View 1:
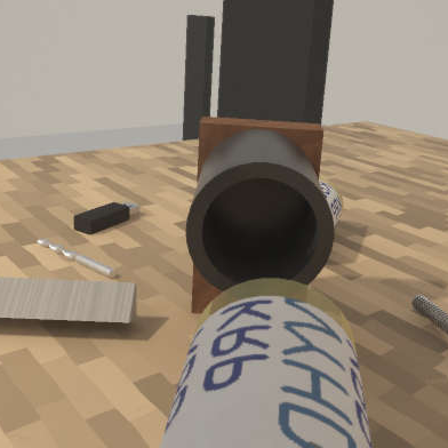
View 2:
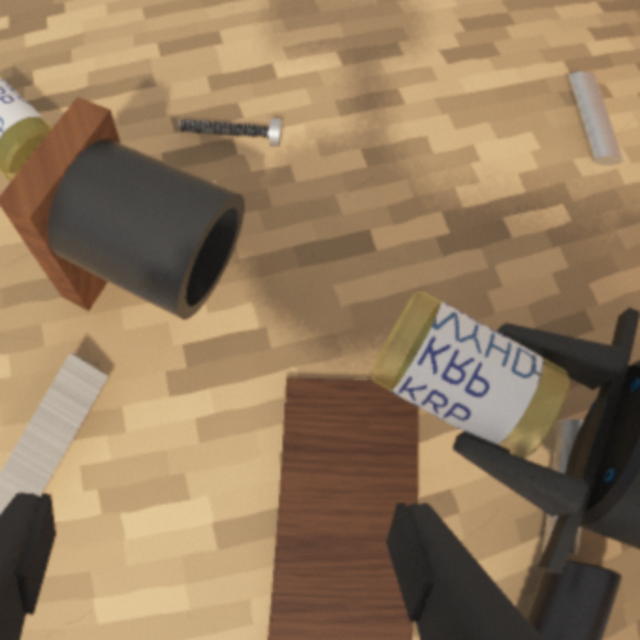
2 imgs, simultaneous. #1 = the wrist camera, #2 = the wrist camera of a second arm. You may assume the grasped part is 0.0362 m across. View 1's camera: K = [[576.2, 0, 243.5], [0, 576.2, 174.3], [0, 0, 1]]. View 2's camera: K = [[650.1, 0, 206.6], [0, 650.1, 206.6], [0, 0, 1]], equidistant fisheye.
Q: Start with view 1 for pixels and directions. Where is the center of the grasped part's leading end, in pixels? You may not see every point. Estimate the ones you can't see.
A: (273, 345)

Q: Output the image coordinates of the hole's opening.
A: (259, 234)

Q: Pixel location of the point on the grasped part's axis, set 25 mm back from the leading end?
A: (268, 424)

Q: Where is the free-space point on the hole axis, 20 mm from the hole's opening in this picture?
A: (261, 257)

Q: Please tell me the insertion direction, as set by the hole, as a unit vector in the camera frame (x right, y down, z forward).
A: [0.01, -0.27, 0.96]

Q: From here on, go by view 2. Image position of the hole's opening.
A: (213, 257)

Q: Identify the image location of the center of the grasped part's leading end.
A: (392, 333)

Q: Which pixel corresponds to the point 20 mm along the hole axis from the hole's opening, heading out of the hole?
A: (260, 279)

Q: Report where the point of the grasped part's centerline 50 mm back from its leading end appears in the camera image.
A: (511, 398)

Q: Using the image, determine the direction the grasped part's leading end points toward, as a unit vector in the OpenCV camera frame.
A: [-0.84, -0.46, 0.30]

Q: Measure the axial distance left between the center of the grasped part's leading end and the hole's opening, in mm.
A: 71.8 mm

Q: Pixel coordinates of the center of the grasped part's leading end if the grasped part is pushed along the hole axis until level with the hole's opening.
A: (214, 252)

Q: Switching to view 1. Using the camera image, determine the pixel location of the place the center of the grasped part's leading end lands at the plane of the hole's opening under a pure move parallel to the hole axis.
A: (264, 230)

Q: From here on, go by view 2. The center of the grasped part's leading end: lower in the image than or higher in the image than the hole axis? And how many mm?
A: higher, 2.0 mm

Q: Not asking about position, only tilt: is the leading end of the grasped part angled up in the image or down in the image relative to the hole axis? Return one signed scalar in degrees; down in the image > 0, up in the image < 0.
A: -4.9
